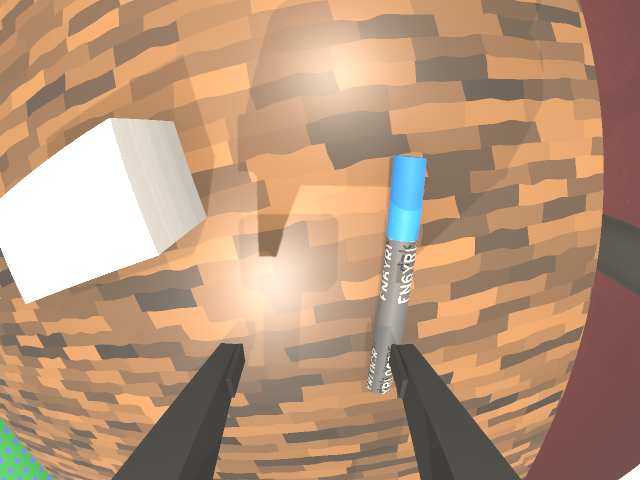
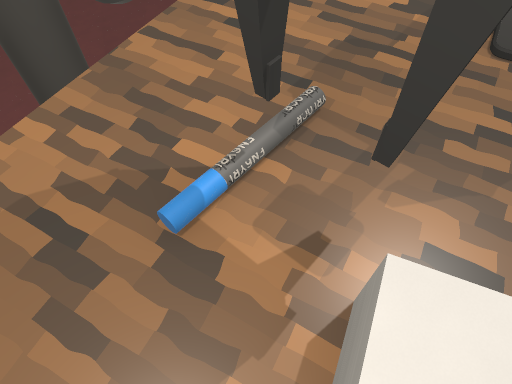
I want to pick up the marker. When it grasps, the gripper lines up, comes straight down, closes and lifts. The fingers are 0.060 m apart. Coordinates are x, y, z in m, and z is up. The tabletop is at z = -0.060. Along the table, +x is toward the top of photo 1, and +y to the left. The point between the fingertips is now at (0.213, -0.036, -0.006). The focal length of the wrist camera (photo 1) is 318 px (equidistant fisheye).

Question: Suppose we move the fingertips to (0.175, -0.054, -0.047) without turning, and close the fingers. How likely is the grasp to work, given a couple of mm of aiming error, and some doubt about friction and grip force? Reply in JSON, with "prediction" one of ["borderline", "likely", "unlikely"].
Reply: {"prediction": "unlikely"}
